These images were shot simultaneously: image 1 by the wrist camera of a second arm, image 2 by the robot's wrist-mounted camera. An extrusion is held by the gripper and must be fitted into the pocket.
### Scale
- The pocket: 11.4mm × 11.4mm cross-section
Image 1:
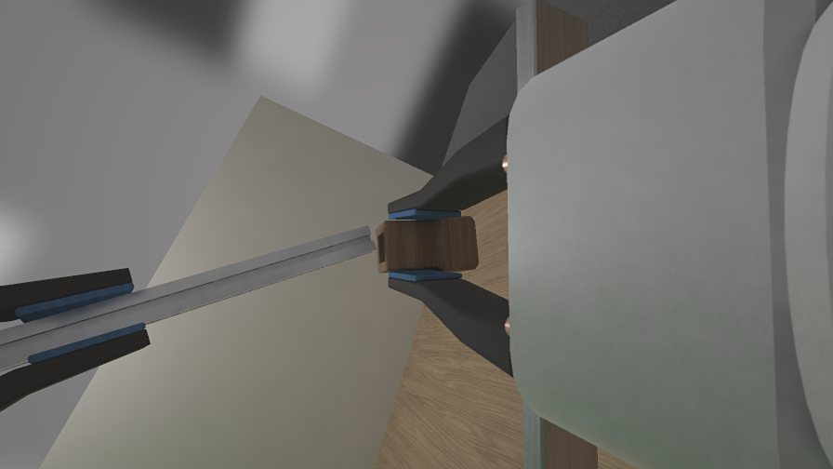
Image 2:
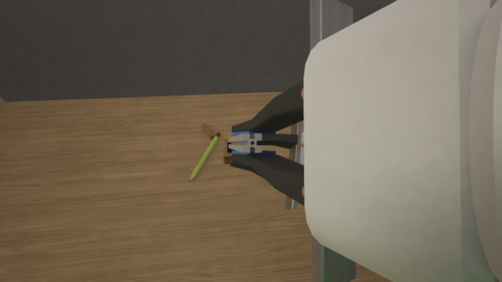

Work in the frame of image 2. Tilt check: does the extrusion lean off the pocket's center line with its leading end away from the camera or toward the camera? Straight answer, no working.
away

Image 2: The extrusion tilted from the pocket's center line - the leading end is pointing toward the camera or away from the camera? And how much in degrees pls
16° away

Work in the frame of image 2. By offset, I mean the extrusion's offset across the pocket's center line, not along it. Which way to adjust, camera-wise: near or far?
Near.

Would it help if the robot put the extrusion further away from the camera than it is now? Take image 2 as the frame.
No

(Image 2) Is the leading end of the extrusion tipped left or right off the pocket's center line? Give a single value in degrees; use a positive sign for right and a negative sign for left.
-5

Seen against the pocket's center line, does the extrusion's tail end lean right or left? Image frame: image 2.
right

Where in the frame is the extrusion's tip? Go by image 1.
(369, 239)

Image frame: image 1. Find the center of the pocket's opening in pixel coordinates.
(381, 248)

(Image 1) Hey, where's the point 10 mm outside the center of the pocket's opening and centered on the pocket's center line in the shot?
(356, 249)

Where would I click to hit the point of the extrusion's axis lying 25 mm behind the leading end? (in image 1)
(308, 258)

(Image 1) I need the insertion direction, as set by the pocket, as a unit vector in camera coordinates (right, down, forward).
[0.95, -0.02, 0.31]

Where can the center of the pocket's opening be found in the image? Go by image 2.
(232, 147)

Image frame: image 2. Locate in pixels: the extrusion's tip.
(233, 143)

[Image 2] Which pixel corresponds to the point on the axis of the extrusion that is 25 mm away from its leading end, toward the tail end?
(235, 143)

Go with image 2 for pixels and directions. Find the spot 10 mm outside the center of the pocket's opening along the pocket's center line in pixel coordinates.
(232, 145)

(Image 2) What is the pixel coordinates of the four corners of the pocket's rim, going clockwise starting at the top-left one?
(227, 142), (238, 142), (238, 152), (227, 152)

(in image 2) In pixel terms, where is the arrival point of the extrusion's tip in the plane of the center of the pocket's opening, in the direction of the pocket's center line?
(233, 144)

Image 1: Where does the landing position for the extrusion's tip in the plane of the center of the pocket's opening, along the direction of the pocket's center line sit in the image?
(380, 239)
